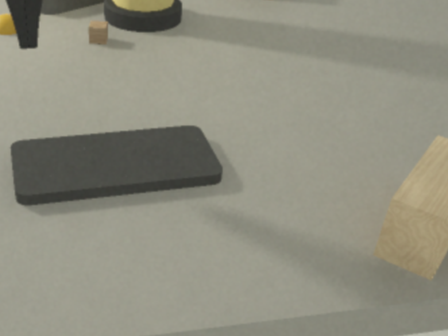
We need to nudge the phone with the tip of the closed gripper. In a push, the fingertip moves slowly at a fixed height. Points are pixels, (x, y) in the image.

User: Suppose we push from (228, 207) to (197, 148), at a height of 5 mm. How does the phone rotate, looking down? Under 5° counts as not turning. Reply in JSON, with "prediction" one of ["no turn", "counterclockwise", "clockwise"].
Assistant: {"prediction": "counterclockwise"}
